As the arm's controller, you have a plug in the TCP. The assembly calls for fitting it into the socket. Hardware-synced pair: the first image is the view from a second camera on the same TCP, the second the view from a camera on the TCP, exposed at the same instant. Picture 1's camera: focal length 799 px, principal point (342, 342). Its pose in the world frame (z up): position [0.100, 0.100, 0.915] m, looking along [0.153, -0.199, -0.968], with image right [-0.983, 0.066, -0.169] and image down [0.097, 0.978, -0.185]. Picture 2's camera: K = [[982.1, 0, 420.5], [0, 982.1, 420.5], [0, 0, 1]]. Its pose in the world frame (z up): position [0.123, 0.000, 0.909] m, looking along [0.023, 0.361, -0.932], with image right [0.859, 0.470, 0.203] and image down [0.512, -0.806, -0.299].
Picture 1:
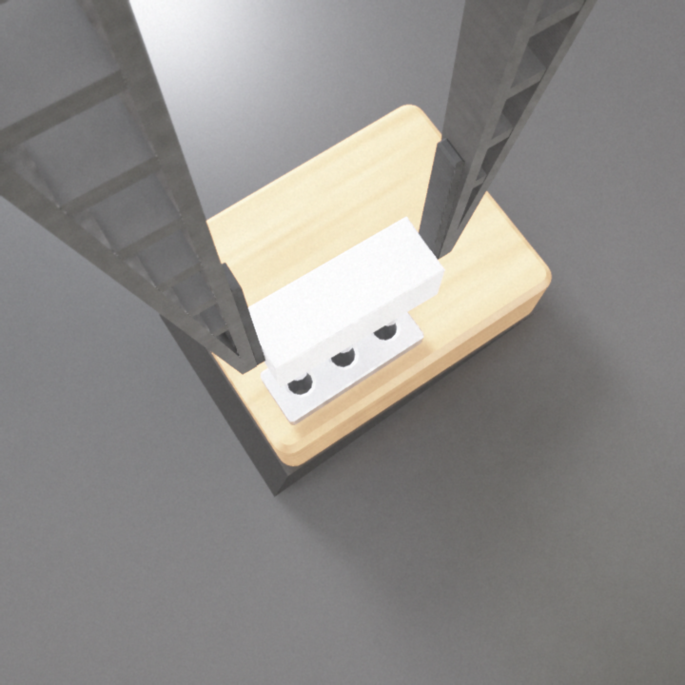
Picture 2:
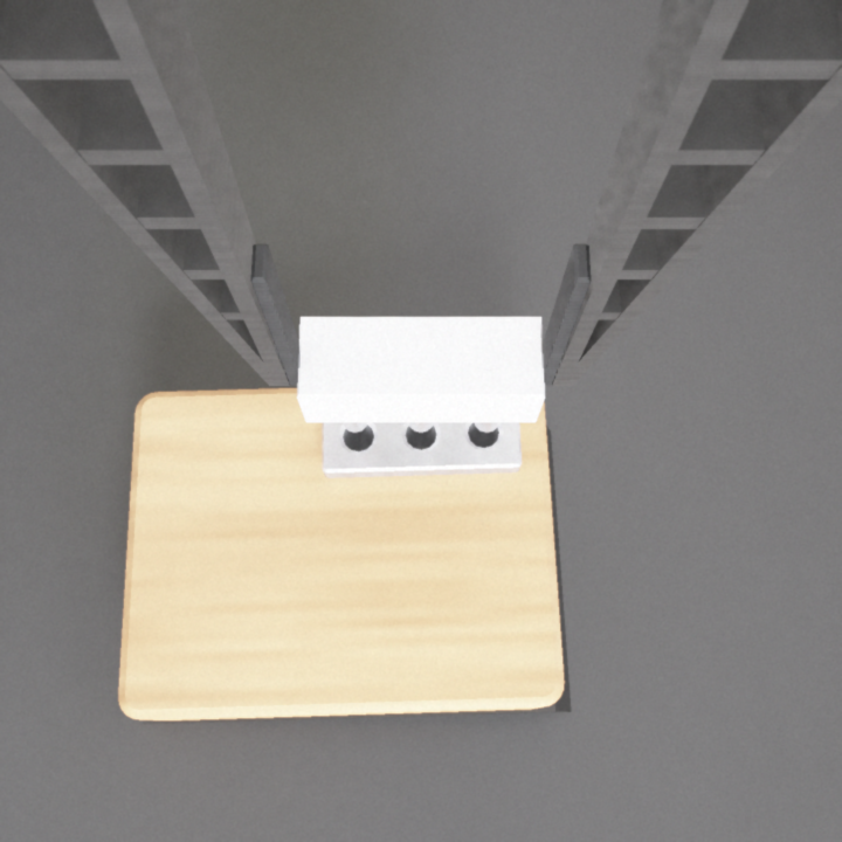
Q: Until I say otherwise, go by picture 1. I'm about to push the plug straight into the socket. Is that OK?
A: Yes. It's lined up and straight, so slide it straight in.
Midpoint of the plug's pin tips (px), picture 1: (342, 342)
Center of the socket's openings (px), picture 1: (342, 354)
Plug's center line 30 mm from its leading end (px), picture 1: (342, 294)
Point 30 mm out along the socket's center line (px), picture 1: (342, 311)
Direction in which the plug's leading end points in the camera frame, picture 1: [0.00, 0.30, 0.95]
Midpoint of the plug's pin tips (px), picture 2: (420, 419)
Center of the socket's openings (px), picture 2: (421, 433)
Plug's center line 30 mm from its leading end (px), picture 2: (420, 361)
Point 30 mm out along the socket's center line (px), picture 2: (421, 380)
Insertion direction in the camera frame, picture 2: [0.00, 0.30, 0.95]
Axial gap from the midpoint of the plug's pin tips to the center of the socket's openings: 9.0 mm
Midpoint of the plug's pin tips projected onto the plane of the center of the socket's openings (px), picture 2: (420, 434)
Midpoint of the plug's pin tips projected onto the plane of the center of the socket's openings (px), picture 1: (342, 354)
